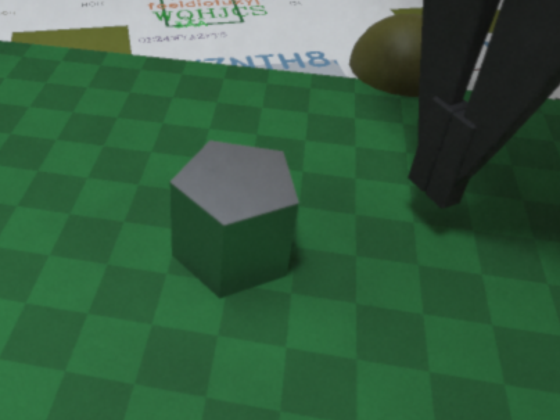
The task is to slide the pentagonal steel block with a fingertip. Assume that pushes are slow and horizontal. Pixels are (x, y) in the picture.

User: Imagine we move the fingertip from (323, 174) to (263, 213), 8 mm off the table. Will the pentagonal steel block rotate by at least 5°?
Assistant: No
